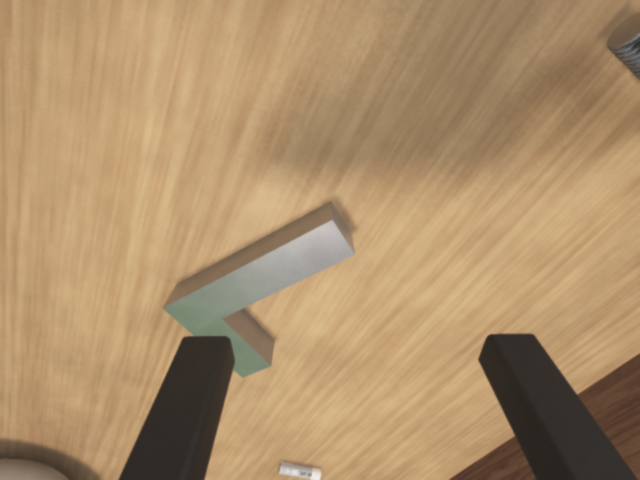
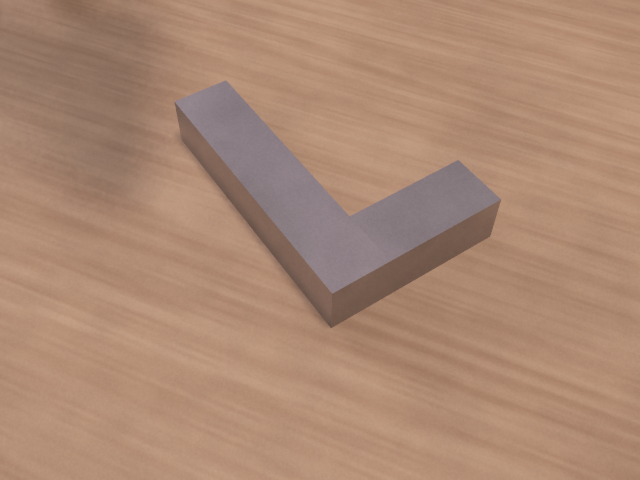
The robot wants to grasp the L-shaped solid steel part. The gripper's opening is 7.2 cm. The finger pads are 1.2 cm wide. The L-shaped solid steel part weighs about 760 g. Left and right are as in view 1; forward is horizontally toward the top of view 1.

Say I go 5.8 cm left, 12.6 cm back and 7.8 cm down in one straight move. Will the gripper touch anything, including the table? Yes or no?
No
